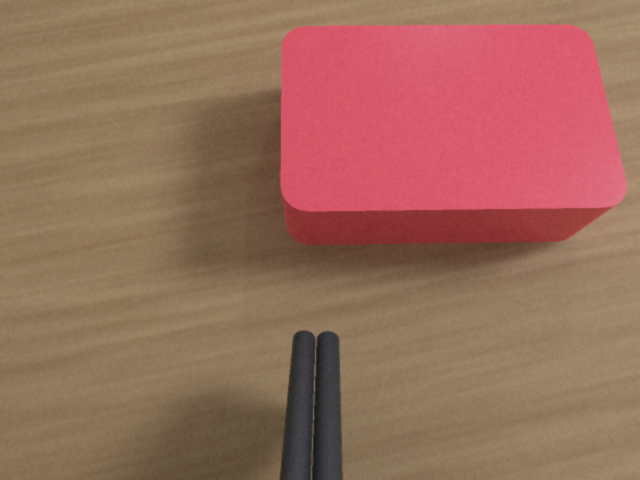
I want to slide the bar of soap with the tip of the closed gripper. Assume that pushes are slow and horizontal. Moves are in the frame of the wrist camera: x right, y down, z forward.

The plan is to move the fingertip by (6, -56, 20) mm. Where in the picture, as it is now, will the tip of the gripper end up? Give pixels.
(339, 129)

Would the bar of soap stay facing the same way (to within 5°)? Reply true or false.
false

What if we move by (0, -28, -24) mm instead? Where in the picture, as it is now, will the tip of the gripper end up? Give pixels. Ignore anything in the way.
(313, 238)

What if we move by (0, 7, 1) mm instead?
(315, 399)
